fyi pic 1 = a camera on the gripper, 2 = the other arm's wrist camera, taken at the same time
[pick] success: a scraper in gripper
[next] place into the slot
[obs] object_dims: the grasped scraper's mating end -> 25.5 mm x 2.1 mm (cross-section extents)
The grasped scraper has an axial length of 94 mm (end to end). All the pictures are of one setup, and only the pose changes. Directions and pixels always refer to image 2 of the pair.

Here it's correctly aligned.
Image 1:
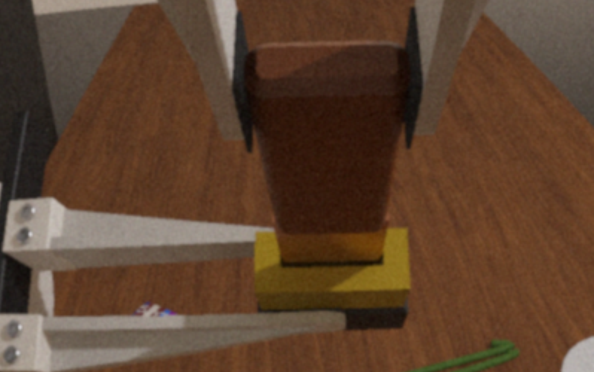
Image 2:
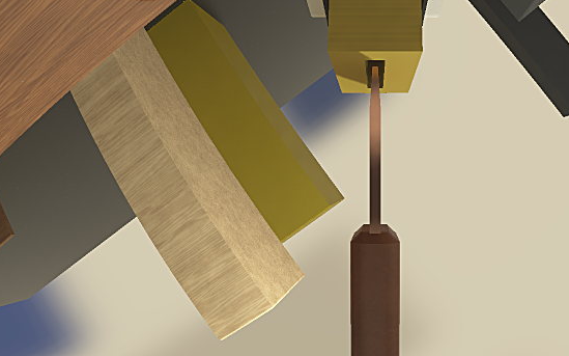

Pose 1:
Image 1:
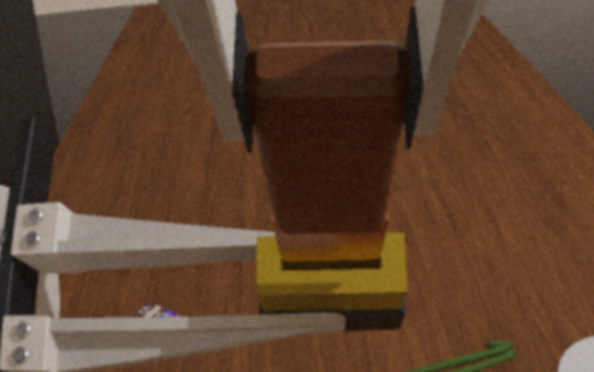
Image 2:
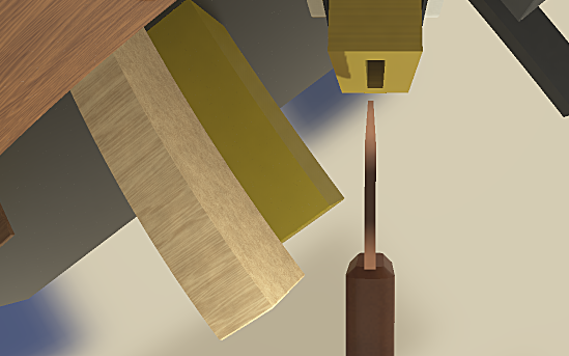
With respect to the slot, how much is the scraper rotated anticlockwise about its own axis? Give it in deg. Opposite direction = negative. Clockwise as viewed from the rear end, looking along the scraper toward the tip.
0.0

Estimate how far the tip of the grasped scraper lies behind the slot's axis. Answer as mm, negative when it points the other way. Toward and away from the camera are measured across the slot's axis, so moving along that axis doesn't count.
0.0

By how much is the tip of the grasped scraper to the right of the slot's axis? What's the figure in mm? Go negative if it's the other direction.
-0.8

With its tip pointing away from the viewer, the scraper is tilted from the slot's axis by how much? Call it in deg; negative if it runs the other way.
-0.1
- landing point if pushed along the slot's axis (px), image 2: [371, 76]

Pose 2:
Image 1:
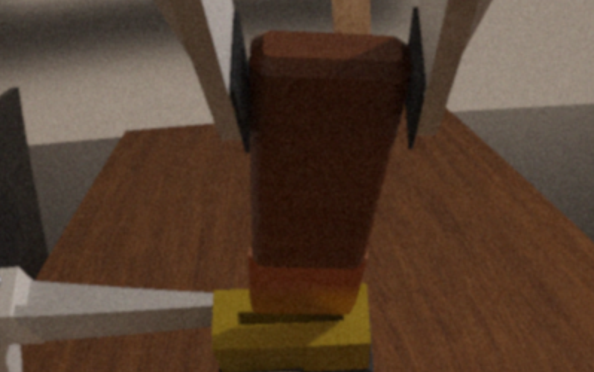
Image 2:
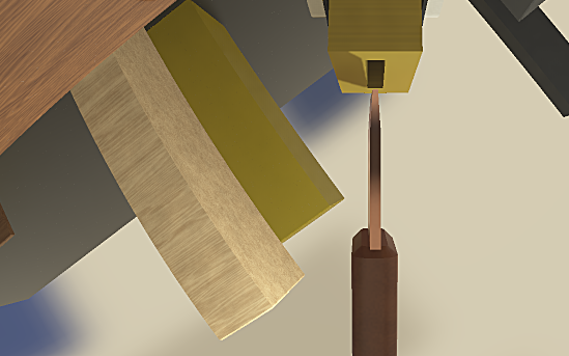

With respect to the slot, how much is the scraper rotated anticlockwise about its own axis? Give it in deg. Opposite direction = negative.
-1.7

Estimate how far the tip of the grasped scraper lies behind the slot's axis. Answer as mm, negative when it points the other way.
3.0

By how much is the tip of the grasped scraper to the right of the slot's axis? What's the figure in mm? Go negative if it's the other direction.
-0.3

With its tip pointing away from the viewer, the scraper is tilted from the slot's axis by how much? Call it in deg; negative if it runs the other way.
-5.7
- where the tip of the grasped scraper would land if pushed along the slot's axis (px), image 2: [373, 79]

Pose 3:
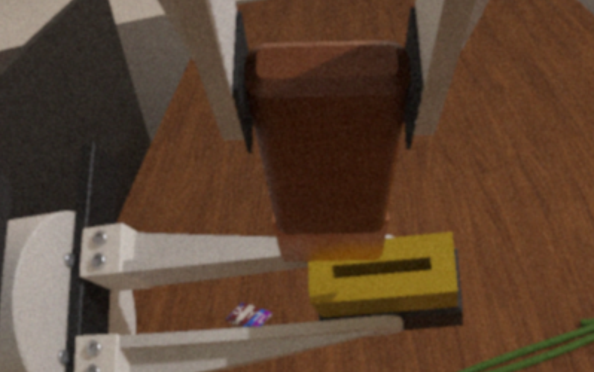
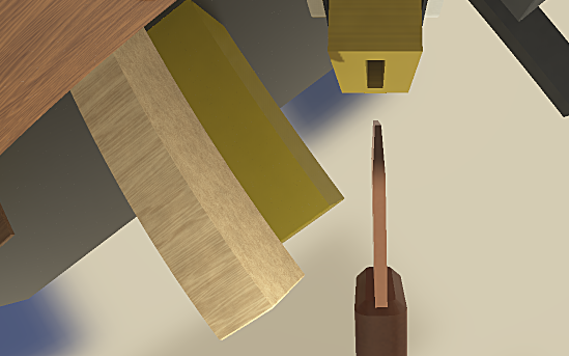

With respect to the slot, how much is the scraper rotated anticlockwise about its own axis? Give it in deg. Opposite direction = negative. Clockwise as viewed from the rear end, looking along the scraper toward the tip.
-0.9

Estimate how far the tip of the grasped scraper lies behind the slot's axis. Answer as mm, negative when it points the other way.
-11.8

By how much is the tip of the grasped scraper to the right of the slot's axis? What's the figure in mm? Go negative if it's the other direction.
0.3

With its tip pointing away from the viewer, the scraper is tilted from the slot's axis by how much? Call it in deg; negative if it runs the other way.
-9.2
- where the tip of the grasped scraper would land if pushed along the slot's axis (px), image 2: [376, 62]

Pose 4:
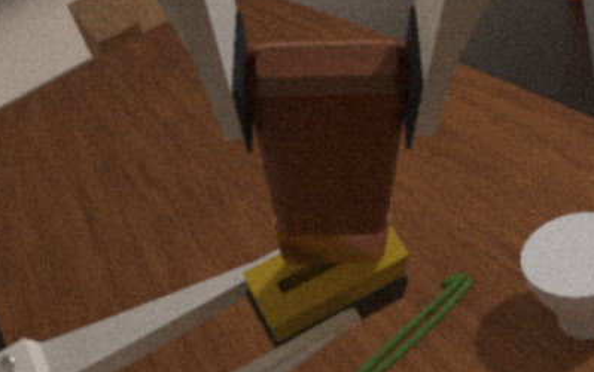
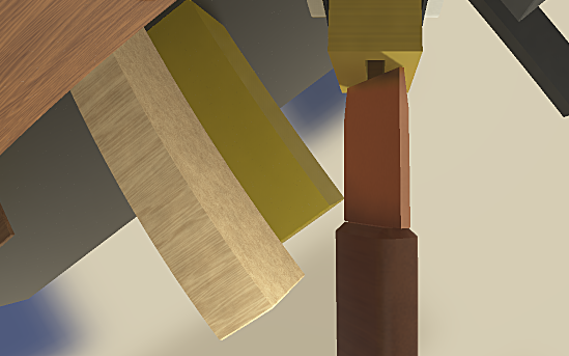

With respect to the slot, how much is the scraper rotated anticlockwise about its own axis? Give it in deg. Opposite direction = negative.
-27.9

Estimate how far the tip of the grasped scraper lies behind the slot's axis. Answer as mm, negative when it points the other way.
1.9

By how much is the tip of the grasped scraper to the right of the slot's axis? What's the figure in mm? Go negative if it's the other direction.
-0.5

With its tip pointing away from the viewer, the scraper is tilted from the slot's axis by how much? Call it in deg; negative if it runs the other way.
0.0
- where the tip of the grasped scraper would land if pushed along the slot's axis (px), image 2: [372, 77]
